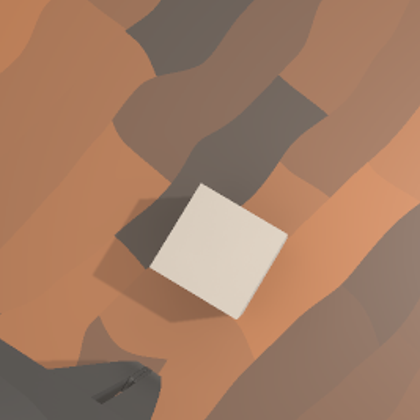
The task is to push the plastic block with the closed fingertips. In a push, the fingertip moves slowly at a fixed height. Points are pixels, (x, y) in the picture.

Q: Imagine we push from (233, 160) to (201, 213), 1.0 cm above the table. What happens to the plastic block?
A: It slides, and turns counterclockwise by about 15° (seen from above).
